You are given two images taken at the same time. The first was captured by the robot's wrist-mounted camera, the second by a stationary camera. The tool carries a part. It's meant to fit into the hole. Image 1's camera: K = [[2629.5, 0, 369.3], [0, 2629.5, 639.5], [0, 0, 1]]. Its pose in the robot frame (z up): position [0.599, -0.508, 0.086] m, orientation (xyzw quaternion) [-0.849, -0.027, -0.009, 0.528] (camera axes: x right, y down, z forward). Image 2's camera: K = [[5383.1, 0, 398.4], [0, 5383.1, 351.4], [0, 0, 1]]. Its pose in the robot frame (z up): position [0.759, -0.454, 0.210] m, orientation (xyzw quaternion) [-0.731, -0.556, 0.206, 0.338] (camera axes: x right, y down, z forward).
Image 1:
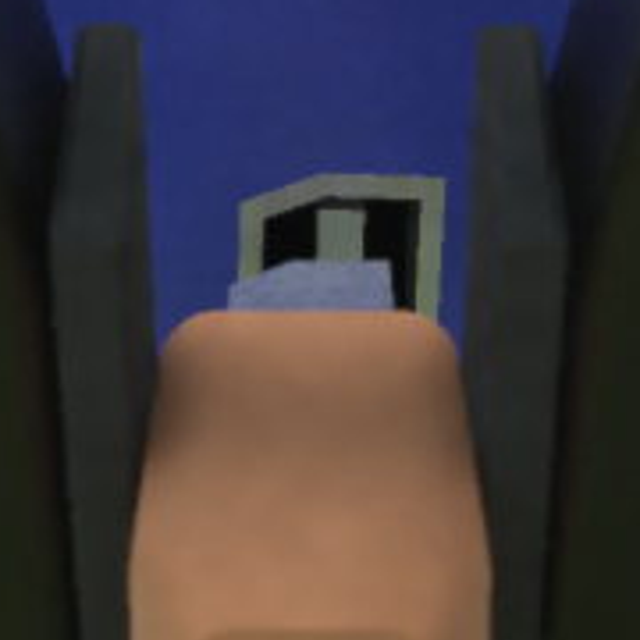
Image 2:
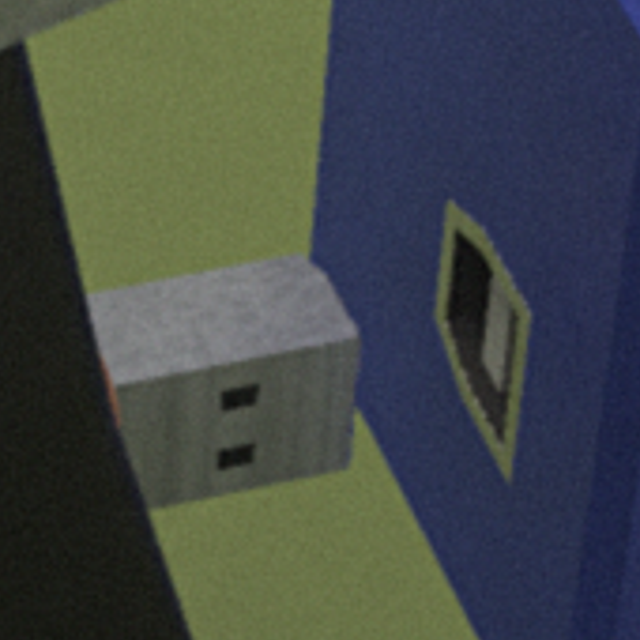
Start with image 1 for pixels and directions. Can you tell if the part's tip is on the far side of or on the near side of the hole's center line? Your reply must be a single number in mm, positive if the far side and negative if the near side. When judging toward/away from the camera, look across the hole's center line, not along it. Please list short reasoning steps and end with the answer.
Image 1: tip at (309, 341), hole at (339, 278)
Image 2: tip at (329, 350), hole at (481, 328)
Let g be the gap along the axis, d the offset away from image 1's camera, and s the offset to the right in image 1
s ≈ -1.5 mm
In image 1 it looks 2.9 mm out along the axis: 0.32 g + 0.95 d + 0.02 s = 2.9
In image 2 it looks 6.9 mm out along the axis: 0.95 g + 0.22 d - 0.23 s = 6.9
Solving: g = 6.7 mm, d = 0.8 mm
Final answer: 0.8
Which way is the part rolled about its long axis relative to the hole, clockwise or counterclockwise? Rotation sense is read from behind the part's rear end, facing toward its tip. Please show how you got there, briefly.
Across its tip, its midline runs from (231, 341) to (387, 341)
Matched to the hole, that would run from (231, 339) to (387, 344)
So it's rolled about 2° counterclockwise
Final answer: counterclockwise
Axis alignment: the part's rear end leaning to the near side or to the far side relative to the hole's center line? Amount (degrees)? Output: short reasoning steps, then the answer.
If it were straight, the part would be seen about 20° from end-on
It's seen about 19° from end-on
Its rear end leans 20 - 19 = 1° to the near side, so its tip points to the far side
Final answer: near side, 1°
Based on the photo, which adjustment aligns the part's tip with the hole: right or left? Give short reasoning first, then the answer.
Tip at (309, 341), hole at (339, 278)
Gap along the axis ≈ 6.7 mm
Pushed straight in, it lands at (309, 294)
Its miss has a component of 29.9 px left
Scale that way ≈ 20.49 px/mm
Offset = 29.9 / 20.49 = 1.5 mm
Final answer: right
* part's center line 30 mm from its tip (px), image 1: (310, 617)
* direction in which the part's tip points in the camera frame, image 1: [-0.02, -0.44, 0.90]
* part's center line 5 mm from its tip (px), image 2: (224, 371)
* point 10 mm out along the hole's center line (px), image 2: (272, 371)
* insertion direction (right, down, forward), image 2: [0.93, -0.19, 0.30]
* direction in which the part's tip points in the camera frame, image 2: [0.93, -0.19, 0.31]
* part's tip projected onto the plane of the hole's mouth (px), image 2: (468, 322)
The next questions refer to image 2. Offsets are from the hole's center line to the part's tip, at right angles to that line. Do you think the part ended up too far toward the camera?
No
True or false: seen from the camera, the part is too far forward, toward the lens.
False
